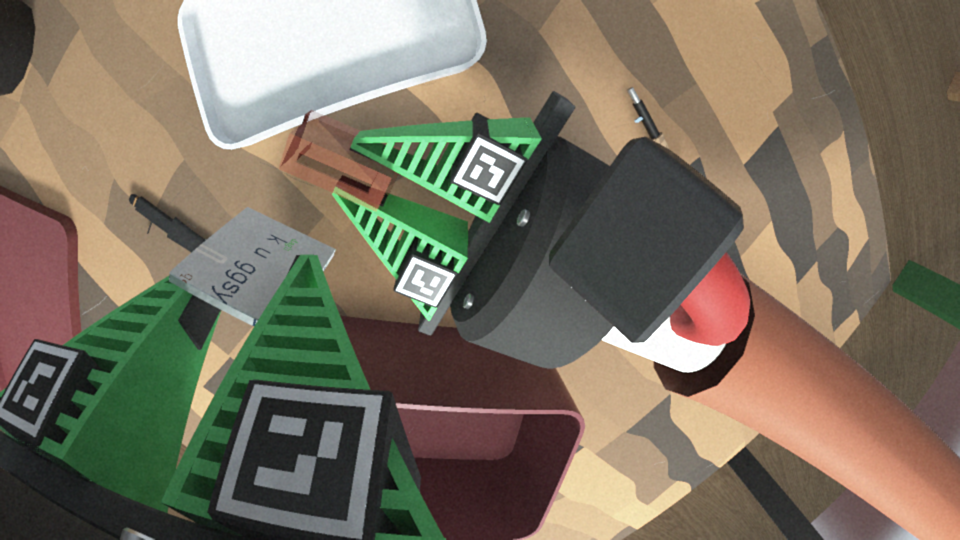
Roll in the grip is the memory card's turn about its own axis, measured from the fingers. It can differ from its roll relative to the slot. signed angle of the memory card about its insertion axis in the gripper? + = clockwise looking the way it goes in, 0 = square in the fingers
+28°
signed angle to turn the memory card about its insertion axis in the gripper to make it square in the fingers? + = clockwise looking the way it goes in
-28°
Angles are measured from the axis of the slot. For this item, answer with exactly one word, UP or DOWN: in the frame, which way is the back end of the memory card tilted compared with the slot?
UP
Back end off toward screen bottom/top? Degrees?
Toward screen top, 6°
